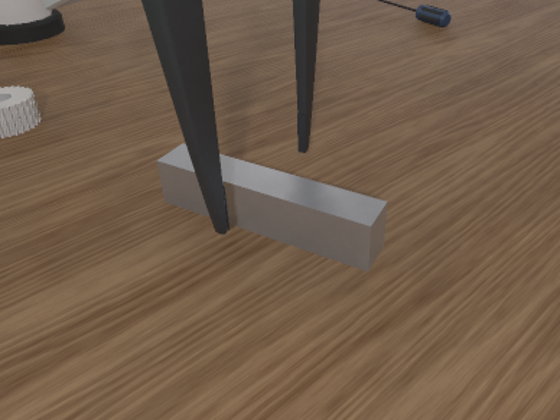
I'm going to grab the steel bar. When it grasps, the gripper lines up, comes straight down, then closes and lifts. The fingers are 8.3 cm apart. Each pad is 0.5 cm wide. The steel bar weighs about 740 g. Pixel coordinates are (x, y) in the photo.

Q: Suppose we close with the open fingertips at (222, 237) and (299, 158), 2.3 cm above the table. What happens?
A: It's held firmly, and lifts cleanly.
